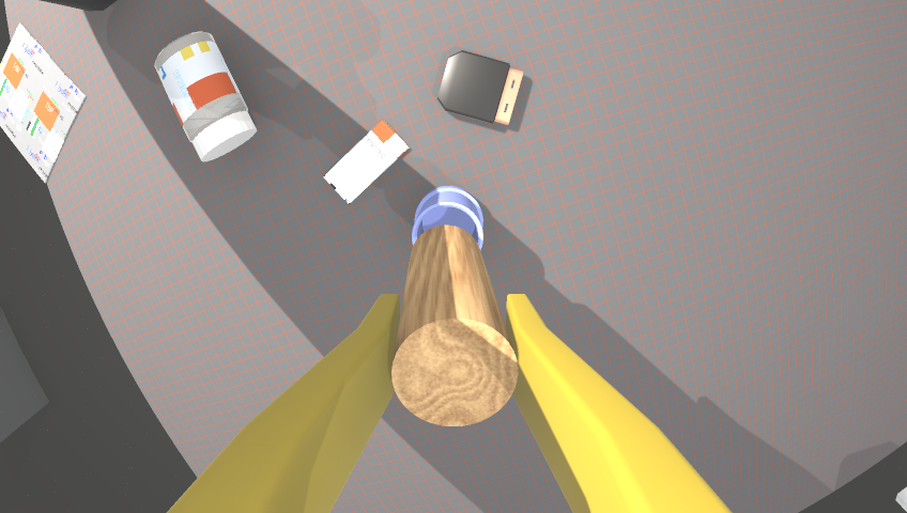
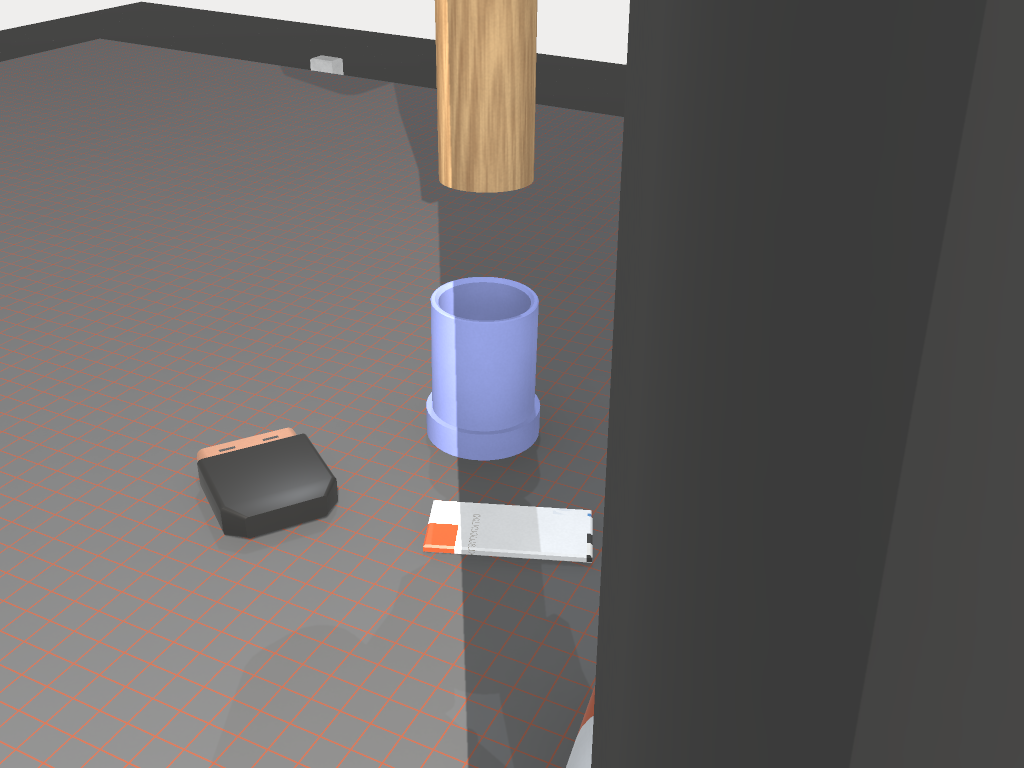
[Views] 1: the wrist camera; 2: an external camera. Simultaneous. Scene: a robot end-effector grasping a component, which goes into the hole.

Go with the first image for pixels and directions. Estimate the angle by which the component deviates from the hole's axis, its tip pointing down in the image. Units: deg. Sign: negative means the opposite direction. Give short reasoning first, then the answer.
Tip at [445, 259]
50 mm back along its center line: [449, 306]
If it were straight, that would be at [442, 303]
The difference has a component of 3.1 px down in the image
At about 3.05 px/mm, that's 3.1 / 3.05 = 1.0 mm
Its tail end leans asin(1.0 / 50) = 1° that way, so its tip points up in the image
Answer: -1
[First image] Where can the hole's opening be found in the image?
[447, 237]
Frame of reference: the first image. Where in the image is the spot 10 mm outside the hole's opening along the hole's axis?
[447, 242]
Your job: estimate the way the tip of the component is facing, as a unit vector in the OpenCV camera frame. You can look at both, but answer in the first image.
[-0.04, -0.28, 0.96]
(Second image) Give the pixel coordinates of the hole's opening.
[484, 298]
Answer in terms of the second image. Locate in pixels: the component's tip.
[486, 178]
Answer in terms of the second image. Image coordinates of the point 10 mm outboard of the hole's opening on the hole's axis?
[485, 269]
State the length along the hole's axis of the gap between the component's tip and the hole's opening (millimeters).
40.1 mm
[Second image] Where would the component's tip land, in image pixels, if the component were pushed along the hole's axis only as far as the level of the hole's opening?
[484, 298]
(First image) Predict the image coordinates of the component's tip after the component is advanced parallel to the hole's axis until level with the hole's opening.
[447, 237]
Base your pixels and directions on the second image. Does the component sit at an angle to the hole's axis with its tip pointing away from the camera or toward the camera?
toward
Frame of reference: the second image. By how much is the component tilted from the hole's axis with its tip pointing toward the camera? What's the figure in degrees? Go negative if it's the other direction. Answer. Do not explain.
3
